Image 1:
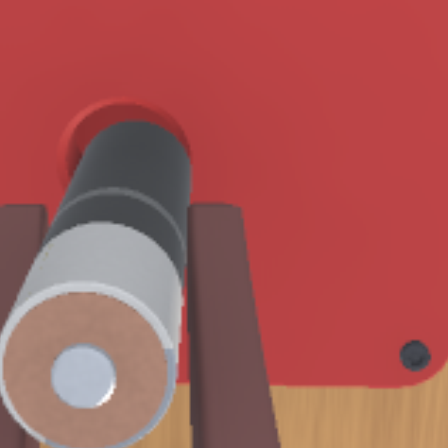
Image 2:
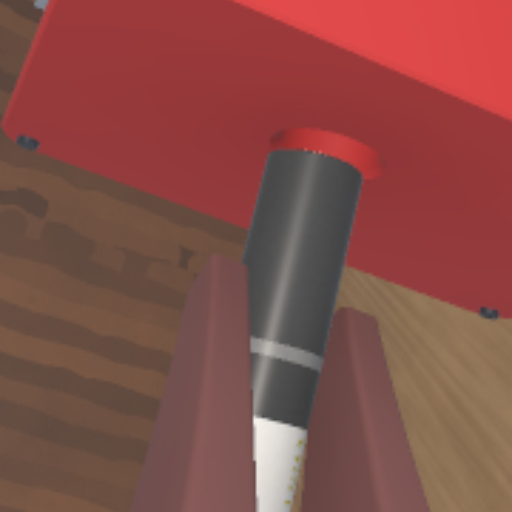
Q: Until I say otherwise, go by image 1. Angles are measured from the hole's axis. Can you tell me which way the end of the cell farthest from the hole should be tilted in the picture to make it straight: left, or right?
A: Right

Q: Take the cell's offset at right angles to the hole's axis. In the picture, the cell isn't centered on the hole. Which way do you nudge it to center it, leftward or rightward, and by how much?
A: Leftward, 1.7 mm

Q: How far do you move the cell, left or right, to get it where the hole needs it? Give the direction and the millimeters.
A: 1.7 mm left

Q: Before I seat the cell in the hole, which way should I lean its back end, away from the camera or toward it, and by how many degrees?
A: Away from the camera, by 3 degrees.

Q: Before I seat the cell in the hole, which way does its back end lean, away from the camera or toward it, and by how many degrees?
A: Toward the camera, by 3 degrees.
